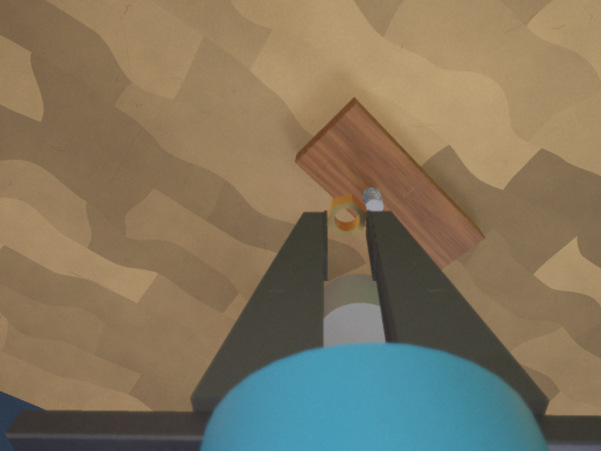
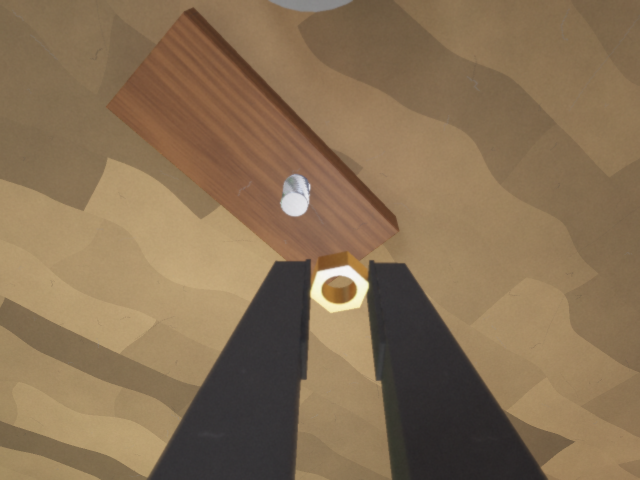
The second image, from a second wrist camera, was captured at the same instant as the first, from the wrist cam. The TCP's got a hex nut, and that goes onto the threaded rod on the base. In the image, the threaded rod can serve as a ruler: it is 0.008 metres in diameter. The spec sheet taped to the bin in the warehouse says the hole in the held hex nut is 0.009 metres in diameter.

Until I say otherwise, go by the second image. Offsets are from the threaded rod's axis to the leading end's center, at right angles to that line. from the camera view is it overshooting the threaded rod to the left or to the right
to the right
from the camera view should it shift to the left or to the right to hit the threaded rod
to the left
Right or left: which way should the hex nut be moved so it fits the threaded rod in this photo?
left
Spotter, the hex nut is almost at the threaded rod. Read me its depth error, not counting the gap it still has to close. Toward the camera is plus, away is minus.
-8.5 mm
